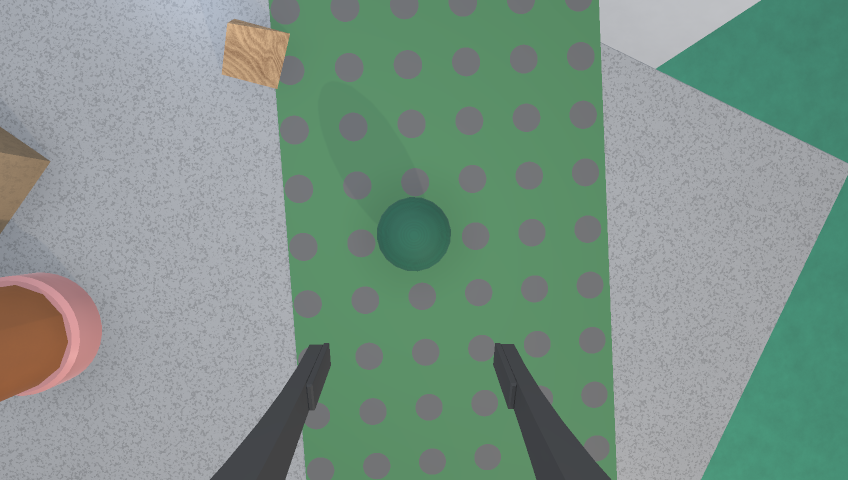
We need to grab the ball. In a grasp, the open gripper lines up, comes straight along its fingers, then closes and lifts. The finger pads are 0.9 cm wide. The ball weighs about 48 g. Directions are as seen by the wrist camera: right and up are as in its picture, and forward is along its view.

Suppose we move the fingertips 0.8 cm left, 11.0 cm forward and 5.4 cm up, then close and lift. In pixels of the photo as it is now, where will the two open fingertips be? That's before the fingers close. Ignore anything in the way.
(362, 219) and (448, 219)

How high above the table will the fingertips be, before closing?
4.3 cm

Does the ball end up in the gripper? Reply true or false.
false
